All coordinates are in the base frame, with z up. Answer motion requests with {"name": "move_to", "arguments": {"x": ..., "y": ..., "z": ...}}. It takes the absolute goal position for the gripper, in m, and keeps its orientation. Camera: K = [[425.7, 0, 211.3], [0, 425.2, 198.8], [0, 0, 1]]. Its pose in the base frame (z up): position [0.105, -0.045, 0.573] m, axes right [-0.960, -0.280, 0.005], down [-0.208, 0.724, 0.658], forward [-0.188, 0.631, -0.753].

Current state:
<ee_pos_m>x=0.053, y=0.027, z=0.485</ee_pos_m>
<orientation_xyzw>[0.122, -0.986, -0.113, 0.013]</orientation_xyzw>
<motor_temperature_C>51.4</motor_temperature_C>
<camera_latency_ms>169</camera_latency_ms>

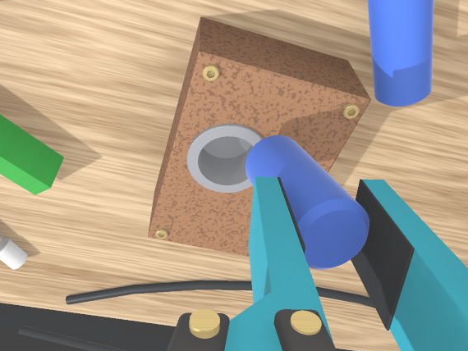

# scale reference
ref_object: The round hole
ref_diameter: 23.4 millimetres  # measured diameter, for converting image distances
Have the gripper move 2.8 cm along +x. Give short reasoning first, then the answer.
Now at x=0.053, y=0.027, z=0.485
Move by x=0.028, y=0.000, z=0.000
x: 0.053 + 0.028 = 0.081
y: 0.027 + 0.000 = 0.027
z: 0.485 + 0.000 = 0.485
So: {"name": "move_to", "arguments": {"x": 0.081, "y": 0.027, "z": 0.485}}
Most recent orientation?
[0.122, -0.986, -0.113, 0.013]
